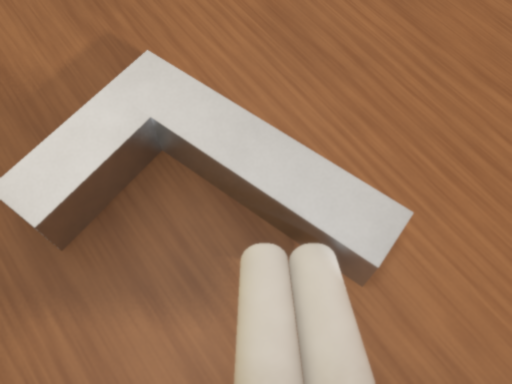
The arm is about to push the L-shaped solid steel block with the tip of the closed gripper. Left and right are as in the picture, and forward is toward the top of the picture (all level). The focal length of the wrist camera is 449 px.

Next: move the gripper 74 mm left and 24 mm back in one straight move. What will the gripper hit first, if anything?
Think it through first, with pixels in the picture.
Path of the gripper's tip: (288, 261) to (18, 347)
Height above the table: 11 mm to 11 mm
Nothing is in the way.
Answer: Nothing

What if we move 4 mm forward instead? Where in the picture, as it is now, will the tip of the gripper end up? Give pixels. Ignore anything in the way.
(287, 248)

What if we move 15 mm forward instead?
(287, 213)
